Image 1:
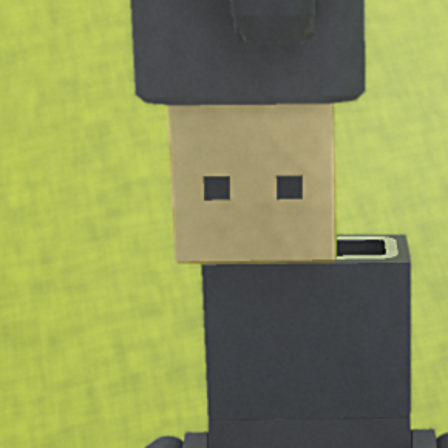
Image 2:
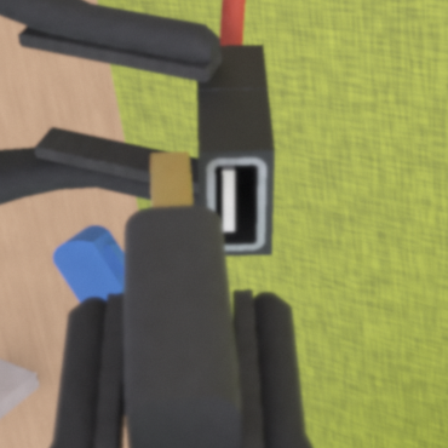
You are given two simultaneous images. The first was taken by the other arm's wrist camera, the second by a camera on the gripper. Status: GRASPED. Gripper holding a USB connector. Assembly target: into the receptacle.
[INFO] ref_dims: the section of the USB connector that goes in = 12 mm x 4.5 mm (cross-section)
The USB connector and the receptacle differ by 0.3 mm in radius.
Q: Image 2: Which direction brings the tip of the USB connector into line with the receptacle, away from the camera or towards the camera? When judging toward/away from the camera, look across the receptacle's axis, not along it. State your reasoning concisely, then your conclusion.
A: Image 2: tip at [171, 191], receptacle at [236, 205]
Image 1: tip at [257, 257], receptacle at [307, 248]
Let g be the gap along the axis, d the offset away from image 2's camera, and s the offset to the right in image 2
s ≈ -7.7 mm
In image 2 it looks -2.1 mm out along the axis: 0.64 g + 0.77 d + 0.04 s = -2.1
In image 1 it looks -0.6 mm out along the axis: 0.97 g - 0.01 d + 0.26 s = -0.6
Solving: g = 1.4 mm, d = -3.5 mm
So: Away
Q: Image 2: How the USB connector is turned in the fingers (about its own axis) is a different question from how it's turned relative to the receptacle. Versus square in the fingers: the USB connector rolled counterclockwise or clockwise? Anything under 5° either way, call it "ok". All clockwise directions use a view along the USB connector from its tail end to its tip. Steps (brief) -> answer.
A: Across its tip, its midline runs from [152, 192] to [190, 190]
Square in the fingers, that would run from [152, 192] to [190, 190]
So it's rolled about 0°
So: ok
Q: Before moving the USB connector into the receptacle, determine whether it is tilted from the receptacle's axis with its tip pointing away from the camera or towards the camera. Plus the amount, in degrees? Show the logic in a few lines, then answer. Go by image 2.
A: Tip at [171, 191]
30 mm back along its center line: [182, 389]
If it were straight, that would be at [168, 390]
The difference has a component of 0.4 px towards the camera
At about 6.94 px/mm, that's 0.4 / 6.94 = 0.1 mm
Its tail end leans asin(0.1 / 30) = 0° that way
So: 0°
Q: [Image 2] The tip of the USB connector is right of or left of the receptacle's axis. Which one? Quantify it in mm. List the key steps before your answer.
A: Tip at [171, 191], receptacle at [236, 205]
Gap along the axis ≈ 1.5 mm
Pushed straight in, it lands at [171, 184]
Its miss has a component of 64.4 px left
Scale that way ≈ 8.33 px/mm
Offset = 64.4 / 8.33 = 7.7 mm
So: Left, 7.7 mm
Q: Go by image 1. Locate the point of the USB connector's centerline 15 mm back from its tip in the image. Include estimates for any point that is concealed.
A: [251, 56]
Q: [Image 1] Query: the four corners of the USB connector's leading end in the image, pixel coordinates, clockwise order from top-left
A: [181, 251], [336, 249], [336, 262], [174, 264]
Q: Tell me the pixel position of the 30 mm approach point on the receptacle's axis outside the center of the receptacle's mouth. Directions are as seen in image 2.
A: [248, 400]
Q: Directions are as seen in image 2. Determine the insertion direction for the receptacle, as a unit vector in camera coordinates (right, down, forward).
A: [-0.05, -0.61, 0.79]
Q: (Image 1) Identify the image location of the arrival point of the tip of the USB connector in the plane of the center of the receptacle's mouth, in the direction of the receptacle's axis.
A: [257, 275]
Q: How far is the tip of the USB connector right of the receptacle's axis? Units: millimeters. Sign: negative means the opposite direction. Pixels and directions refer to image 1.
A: -4.0
